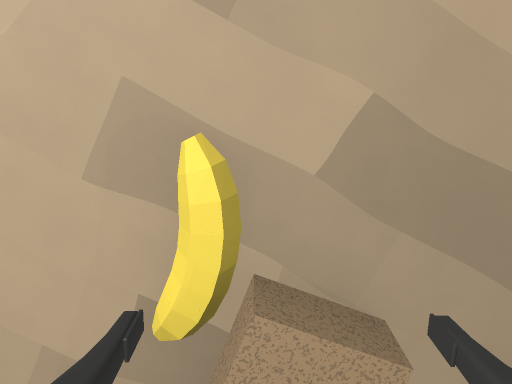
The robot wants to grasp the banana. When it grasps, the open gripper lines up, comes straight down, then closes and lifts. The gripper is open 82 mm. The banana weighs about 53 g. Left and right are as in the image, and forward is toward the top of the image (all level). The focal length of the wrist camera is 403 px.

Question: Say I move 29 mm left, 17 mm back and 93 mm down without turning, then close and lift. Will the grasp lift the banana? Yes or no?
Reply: Yes

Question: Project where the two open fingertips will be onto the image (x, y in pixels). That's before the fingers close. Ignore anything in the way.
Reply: (139, 254) and (296, 256)

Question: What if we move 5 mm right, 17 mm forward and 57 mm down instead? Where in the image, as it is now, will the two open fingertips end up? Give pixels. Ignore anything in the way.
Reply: (191, 209) and (387, 212)

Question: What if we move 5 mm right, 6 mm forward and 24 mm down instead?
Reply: (176, 266) and (415, 270)

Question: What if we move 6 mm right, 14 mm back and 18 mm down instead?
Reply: (178, 328) and (419, 332)

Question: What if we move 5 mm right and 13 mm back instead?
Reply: (164, 359) and (441, 363)

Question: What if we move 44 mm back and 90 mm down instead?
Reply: (194, 304) and (349, 307)

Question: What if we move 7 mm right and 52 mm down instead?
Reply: (194, 252) and (393, 255)
